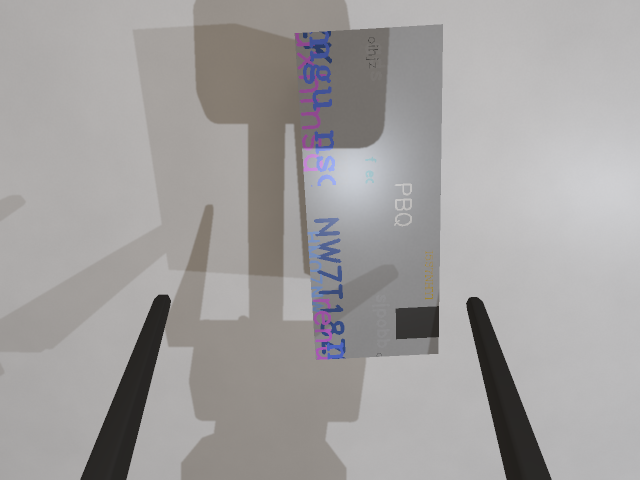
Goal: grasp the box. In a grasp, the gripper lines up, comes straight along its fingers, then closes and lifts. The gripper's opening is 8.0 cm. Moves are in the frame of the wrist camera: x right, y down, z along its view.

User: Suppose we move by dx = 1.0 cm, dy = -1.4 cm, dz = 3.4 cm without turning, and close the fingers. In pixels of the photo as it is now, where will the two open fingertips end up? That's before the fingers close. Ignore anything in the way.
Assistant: [234, 243] and [463, 245]

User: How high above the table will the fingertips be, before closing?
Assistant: 6.3 cm

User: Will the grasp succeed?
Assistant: Yes.

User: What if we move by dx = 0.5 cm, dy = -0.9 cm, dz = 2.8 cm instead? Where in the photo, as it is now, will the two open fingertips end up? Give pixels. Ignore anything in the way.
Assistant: [214, 261] and [453, 263]

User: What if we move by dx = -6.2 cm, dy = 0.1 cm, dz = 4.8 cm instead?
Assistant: [52, 282] and [261, 284]

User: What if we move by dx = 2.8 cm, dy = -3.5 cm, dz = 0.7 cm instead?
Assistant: [276, 172] and [556, 174]

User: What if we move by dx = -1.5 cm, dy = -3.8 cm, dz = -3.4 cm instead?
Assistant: [25, 119] and [449, 124]

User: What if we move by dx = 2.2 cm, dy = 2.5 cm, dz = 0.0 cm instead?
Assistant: [250, 390] and [548, 393]

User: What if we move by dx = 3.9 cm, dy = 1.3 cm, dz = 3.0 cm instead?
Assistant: [316, 323] and [553, 325]

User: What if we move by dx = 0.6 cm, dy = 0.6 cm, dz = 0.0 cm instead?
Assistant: [193, 319] and [491, 322]
